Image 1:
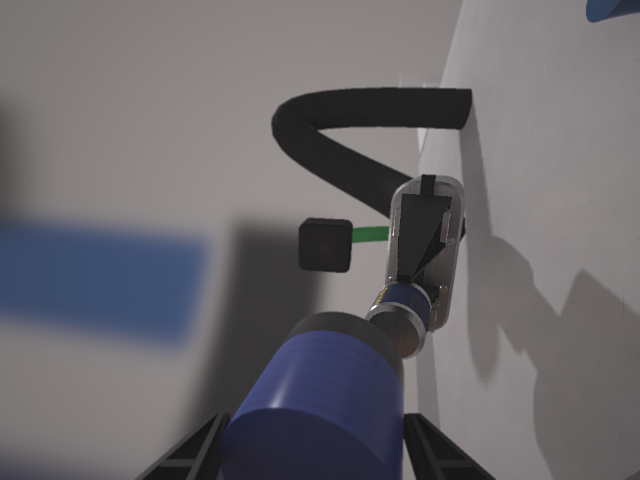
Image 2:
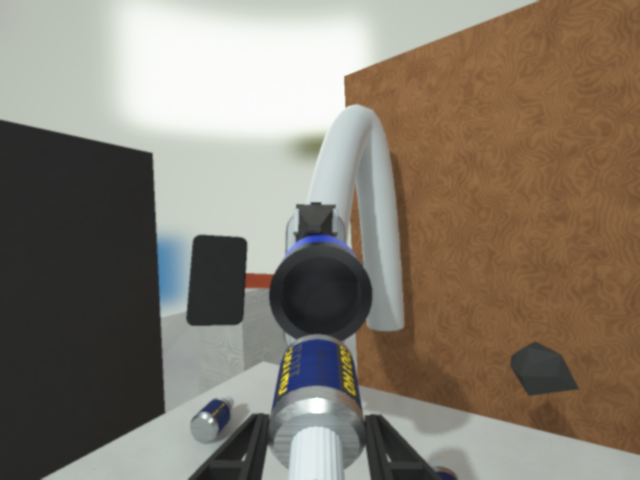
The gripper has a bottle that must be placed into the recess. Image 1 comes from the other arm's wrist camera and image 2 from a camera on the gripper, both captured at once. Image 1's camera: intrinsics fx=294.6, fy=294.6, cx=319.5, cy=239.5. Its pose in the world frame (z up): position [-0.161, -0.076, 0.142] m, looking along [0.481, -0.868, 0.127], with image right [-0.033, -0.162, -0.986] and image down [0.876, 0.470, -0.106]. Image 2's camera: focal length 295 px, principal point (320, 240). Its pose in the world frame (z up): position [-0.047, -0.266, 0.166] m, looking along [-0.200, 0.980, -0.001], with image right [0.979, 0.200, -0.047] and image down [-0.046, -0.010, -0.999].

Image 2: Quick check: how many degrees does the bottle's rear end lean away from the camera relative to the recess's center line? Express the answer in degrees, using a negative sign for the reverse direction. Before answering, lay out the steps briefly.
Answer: If it were straight, the bottle would be seen about 30° from end-on
It's seen about 39° from end-on
Its rear end leans 39 - 30 = 9° further from the camera, so its leading end points nearer to the camera
Answer: 9
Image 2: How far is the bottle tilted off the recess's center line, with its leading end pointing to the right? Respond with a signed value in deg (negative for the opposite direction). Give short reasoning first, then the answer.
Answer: Leading end at (317, 362)
30 mm back along its center line: (316, 444)
If it were straight, that would be at (317, 428)
The difference has a component of 0.7 px to the left
At about 4.04 px/mm, that's 0.7 / 4.04 = 0.2 mm
Its rear end leans asin(0.2 / 30) = 0° that way
Answer: 0
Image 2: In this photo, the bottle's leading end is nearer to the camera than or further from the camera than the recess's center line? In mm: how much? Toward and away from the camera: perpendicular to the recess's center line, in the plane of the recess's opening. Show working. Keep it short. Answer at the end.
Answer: Image 2: leading end at (317, 362), recess at (320, 296)
Image 1: leading end at (391, 335), recess at (340, 366)
Let g be the gap along the axis, d the offset away from image 2's camera, and s the offset to the right in image 2
s ≈ -1.4 mm
In image 2 it looks 22.5 mm out along the axis: 0.31 g + 0.95 d + 0.02 s = 22.5
In image 1 it looks 18.3 mm out along the axis: 0.65 g + 0.15 d - 0.74 s = 18.3
Solving: g = 22.8 mm, d = 16.3 mm
Answer: Further, 16.3 mm
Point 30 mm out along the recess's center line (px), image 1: (354, 321)
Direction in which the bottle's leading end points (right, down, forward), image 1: [-0.42, 0.26, -0.87]
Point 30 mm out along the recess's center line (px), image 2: (321, 326)
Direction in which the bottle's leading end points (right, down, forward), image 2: [0.00, -0.28, 0.96]
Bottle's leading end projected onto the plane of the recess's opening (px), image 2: (317, 333)
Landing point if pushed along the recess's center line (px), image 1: (388, 373)
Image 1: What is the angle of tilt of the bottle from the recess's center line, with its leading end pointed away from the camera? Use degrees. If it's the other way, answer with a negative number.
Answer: 1
